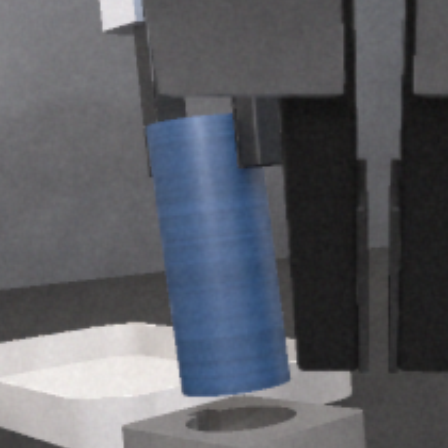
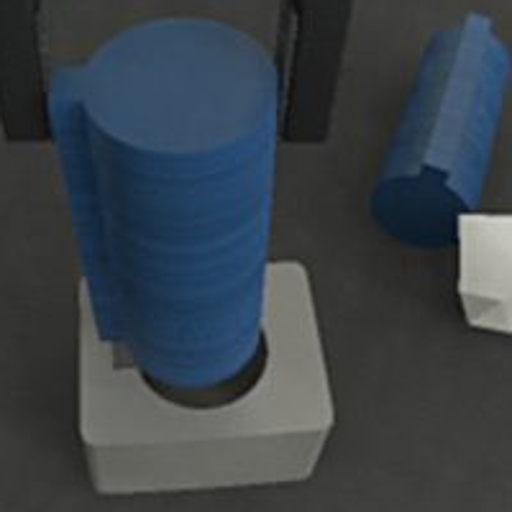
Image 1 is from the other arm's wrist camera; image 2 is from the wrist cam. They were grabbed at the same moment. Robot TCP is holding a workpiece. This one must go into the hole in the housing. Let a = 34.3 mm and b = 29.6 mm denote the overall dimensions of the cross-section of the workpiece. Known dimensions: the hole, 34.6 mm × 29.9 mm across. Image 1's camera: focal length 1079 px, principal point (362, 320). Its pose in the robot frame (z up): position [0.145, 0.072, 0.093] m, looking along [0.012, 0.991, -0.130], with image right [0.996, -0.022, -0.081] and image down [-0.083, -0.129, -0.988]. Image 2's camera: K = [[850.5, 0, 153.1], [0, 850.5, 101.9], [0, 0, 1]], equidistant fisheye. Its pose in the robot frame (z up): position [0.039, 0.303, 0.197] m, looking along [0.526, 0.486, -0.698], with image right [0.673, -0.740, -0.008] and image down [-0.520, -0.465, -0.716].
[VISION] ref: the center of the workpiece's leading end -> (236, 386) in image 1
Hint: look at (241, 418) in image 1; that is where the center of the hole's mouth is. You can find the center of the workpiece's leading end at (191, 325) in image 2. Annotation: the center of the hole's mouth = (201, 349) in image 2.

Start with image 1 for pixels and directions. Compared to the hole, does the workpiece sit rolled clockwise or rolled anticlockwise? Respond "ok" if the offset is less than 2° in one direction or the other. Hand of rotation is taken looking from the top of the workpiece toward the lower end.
clockwise
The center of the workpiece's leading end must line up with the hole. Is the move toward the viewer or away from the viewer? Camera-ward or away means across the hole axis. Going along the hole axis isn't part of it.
toward
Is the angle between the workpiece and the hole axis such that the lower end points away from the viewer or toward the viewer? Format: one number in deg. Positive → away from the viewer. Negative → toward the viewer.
-2
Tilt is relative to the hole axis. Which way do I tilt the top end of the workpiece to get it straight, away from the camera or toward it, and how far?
Toward the camera, 2 degrees
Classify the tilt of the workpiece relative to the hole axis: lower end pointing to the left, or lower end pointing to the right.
right
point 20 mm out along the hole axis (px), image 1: (234, 345)
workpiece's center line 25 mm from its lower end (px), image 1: (224, 295)
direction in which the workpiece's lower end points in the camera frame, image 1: [0.12, 0.99, 0.10]
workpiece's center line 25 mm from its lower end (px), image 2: (188, 258)
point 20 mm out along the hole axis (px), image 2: (204, 301)
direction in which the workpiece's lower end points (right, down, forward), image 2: [0.06, 0.71, 0.70]
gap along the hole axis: 8.5 mm
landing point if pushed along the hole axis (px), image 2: (190, 344)
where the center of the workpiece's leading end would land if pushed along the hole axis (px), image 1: (239, 416)
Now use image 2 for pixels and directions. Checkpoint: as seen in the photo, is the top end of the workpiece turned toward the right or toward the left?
left
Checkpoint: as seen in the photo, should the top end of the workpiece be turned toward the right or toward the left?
right
